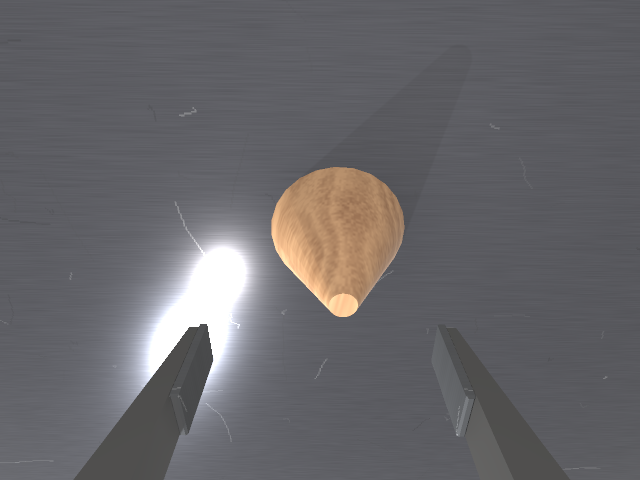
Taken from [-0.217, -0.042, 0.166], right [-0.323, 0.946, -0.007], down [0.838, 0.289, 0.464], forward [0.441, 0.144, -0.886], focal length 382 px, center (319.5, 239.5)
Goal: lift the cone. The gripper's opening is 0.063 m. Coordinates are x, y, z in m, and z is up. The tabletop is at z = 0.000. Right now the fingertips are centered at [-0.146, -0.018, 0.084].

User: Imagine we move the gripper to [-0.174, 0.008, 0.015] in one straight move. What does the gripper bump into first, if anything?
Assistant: The cone

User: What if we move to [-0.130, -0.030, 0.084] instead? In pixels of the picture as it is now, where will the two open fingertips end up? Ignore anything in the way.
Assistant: [159, 369] and [371, 370]

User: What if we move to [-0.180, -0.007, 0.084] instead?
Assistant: [279, 251] and [535, 252]

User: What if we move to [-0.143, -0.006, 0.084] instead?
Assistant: [249, 358] and [466, 359]

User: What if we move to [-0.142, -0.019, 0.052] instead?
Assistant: [228, 286] and [402, 286]

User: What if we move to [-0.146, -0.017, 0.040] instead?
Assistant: [243, 263] and [407, 263]

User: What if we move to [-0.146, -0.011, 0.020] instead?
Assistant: [264, 242] and [409, 242]

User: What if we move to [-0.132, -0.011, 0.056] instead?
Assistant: [242, 320] and [414, 320]
